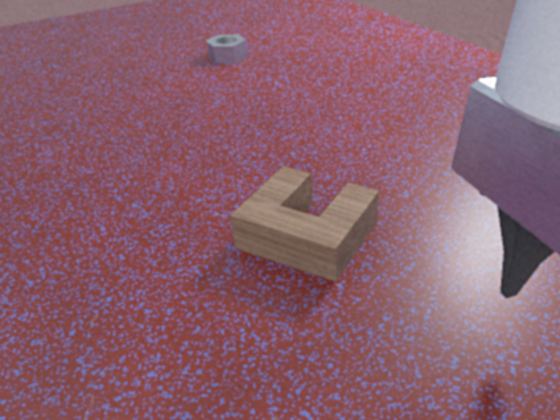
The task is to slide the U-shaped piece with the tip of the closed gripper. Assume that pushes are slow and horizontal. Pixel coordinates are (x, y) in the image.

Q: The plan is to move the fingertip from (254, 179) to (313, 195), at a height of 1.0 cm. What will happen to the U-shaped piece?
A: It slides, and turns clockwise by about 25° (seen from above).
